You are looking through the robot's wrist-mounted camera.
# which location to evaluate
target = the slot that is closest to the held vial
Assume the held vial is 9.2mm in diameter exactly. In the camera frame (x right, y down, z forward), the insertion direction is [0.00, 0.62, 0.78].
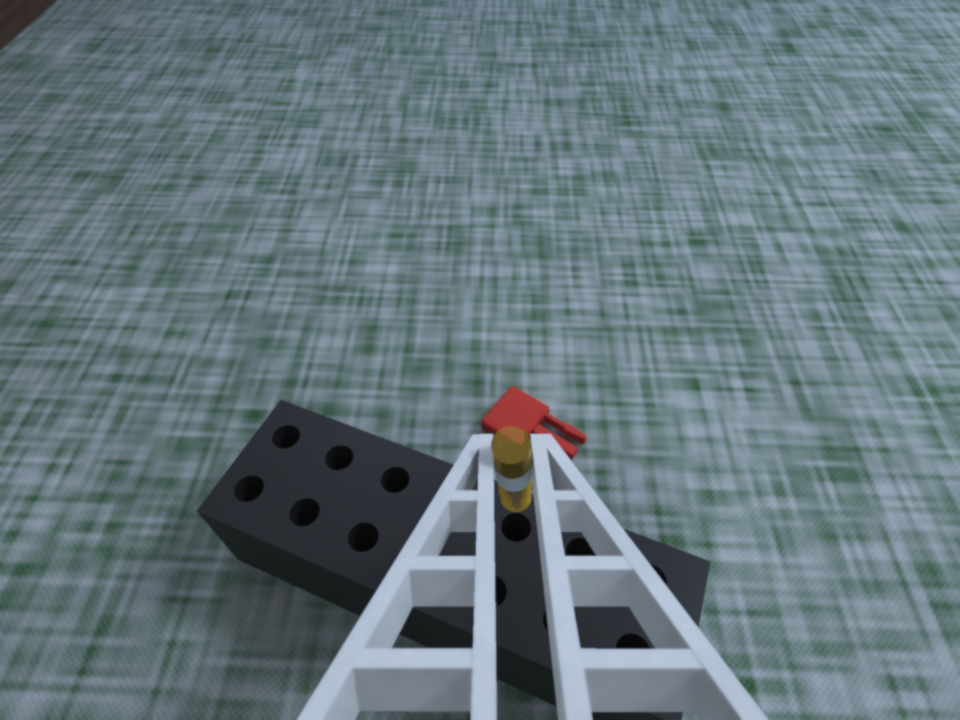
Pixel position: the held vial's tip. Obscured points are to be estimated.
[515, 497]
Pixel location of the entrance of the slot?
[516, 527]
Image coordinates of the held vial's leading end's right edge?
[530, 498]
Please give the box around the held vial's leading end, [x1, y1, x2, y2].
[501, 483, 530, 511]
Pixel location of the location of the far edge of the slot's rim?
[517, 512]
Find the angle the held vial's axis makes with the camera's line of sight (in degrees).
16 deg
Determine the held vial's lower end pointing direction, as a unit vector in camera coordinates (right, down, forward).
[0.08, 0.47, 0.88]
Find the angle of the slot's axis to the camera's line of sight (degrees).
23 deg
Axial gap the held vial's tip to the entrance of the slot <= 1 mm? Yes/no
no
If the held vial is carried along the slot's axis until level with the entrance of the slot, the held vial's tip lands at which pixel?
[512, 534]
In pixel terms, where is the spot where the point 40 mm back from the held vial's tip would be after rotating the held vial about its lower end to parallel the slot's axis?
[523, 423]
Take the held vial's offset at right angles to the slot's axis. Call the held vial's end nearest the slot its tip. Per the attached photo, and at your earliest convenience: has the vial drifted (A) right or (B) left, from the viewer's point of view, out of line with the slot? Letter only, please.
B
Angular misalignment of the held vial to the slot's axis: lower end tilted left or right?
right
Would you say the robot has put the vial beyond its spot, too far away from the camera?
No
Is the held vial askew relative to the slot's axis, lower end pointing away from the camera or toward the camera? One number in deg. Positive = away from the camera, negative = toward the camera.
11
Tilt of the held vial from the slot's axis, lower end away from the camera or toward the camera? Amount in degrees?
away, 11 deg
